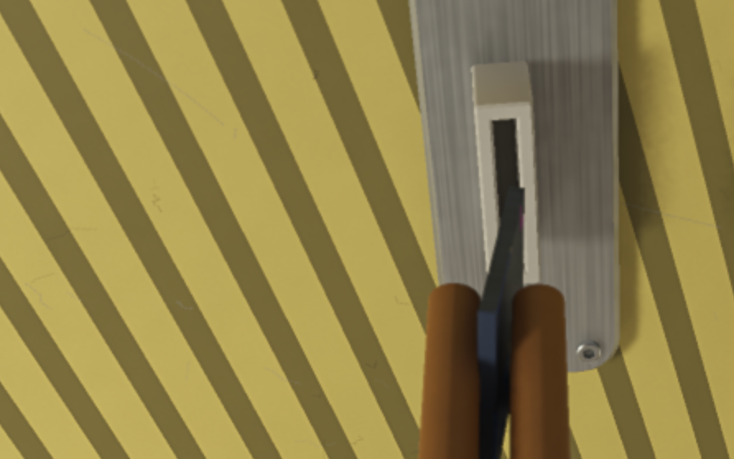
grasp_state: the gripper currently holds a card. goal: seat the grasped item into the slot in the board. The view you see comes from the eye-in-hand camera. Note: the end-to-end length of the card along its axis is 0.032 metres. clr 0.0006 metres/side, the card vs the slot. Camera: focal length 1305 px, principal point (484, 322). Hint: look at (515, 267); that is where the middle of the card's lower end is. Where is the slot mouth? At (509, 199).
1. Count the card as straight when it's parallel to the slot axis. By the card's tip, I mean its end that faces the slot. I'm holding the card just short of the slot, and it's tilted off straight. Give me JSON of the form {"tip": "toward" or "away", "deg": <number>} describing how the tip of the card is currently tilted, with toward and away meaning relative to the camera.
{"tip": "away", "deg": 5}
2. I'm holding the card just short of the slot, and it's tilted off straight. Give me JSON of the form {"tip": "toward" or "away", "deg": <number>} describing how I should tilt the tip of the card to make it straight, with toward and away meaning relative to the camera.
{"tip": "toward", "deg": 5}
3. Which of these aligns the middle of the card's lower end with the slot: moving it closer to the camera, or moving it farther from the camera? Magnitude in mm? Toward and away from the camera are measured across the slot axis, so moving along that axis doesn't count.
0.6 mm closer
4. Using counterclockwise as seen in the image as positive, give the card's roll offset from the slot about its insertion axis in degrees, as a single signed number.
-4
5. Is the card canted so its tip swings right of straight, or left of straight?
Right
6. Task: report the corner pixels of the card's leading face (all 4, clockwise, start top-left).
(509, 186), (525, 187), (521, 344), (506, 343)
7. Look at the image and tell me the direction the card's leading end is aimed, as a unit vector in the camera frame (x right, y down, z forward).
[0.12, -0.51, 0.85]
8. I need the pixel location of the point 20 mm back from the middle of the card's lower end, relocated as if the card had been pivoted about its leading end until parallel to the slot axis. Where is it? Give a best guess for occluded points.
(524, 357)
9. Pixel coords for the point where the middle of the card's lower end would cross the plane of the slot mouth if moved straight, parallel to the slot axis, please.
(509, 203)
